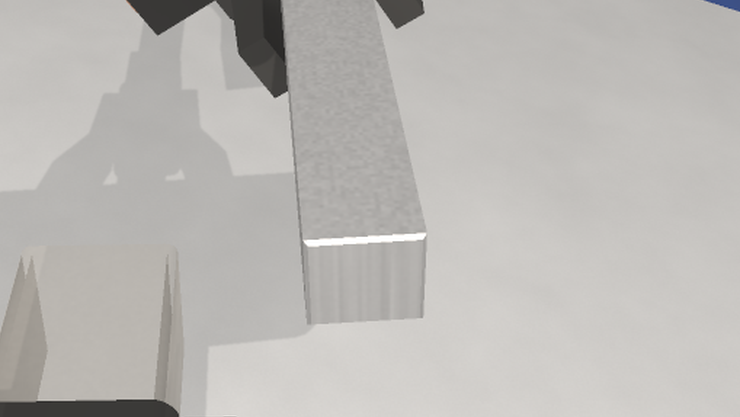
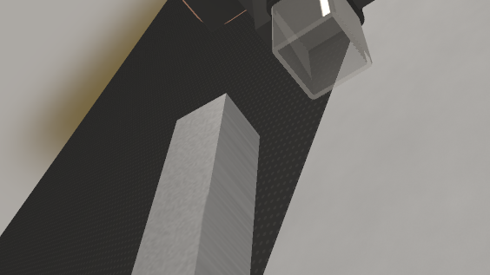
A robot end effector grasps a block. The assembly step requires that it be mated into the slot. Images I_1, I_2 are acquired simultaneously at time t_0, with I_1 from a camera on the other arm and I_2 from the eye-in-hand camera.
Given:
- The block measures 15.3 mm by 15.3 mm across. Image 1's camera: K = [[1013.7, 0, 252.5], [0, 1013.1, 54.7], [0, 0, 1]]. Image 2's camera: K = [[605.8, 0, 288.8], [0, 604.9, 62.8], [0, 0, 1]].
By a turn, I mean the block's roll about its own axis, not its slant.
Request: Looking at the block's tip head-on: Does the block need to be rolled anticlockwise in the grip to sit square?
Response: yes
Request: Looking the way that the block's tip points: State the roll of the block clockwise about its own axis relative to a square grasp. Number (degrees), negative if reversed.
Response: -31
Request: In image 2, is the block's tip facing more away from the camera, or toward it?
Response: away
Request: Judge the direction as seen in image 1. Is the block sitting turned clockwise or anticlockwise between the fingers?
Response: clockwise
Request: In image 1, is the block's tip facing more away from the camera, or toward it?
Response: toward
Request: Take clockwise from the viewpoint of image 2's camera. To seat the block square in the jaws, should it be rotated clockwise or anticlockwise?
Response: clockwise
